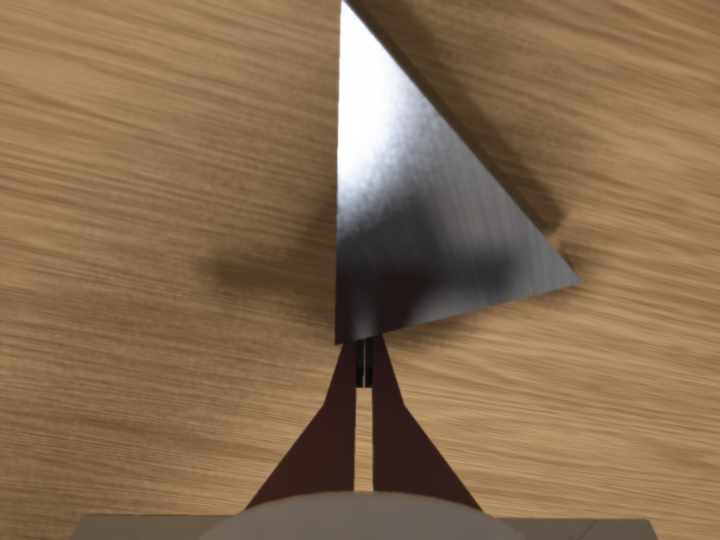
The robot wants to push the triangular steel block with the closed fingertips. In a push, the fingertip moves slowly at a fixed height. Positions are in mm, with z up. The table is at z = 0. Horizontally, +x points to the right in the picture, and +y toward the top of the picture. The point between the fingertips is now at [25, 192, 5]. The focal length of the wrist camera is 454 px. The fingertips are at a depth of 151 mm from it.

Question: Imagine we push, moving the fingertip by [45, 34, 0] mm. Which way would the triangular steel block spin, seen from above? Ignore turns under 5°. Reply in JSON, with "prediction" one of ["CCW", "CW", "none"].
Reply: {"prediction": "CCW"}

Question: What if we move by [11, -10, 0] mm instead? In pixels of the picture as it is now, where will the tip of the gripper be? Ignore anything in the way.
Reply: [395, 353]

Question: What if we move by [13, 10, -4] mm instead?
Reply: [404, 301]

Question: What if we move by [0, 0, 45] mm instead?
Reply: [365, 461]
